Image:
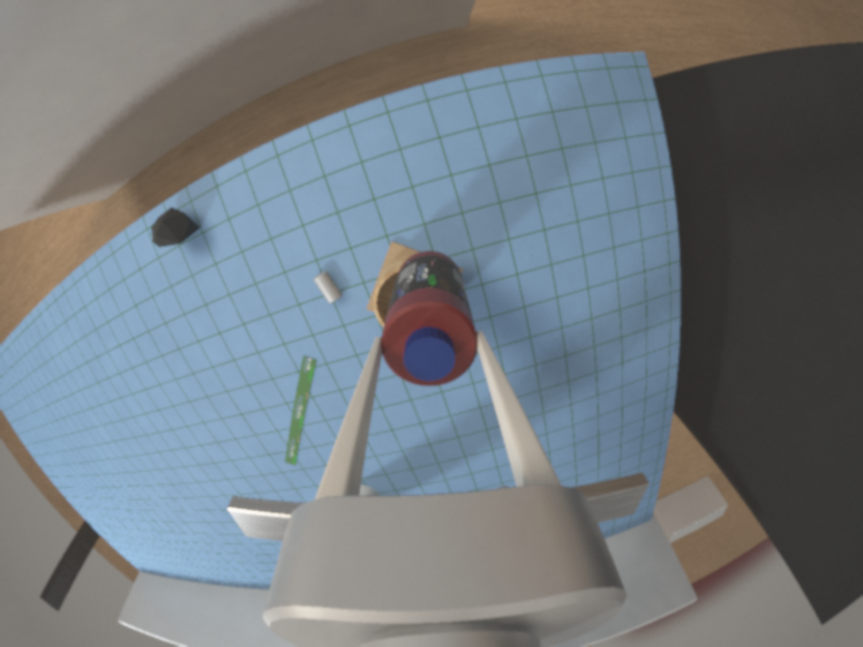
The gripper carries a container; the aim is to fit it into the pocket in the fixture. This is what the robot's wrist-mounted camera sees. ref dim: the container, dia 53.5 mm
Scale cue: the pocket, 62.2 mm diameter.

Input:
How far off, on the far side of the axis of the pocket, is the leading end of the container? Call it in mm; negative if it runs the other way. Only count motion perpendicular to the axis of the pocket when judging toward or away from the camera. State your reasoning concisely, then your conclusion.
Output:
Leading end at [429, 281], pocket at [412, 304]
Gap along the axis ≈ 4.2 mm
Pushed straight in, it lands at [429, 280]
Its miss has a component of 23.7 px to the near side
Scale that way ≈ 1.13 px/mm
Offset = 23.7 / 1.13 = 21.0 mm
Answer: -21.0
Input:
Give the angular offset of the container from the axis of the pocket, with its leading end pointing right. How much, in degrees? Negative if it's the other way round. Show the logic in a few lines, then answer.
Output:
Leading end at [429, 281]
50 mm back along its center line: [429, 305]
If it were straight, that would be at [431, 303]
The difference has a component of 1.9 px left
At about 1.45 px/mm, that's 1.9 / 1.45 = 1.3 mm
Its back end leans asin(1.3 / 50) = 1° that way, so its leading end points right
Answer: 1
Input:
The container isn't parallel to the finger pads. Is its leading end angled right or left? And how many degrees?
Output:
2° right
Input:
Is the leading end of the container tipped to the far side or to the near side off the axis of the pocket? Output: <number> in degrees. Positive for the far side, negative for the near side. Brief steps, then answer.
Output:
If it were straight, the container would be seen about 18° from end-on
It's seen about 19° from end-on
Its back end leans 19 - 18 = 1° to the far side, so its leading end points to the near side
Answer: -1
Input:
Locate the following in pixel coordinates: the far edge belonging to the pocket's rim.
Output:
[413, 336]
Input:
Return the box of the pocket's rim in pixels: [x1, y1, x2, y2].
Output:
[376, 268, 449, 336]
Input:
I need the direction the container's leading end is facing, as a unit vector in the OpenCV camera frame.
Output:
[0.00, -0.43, 0.90]
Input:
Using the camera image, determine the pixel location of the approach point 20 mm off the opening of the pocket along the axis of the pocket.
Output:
[412, 313]
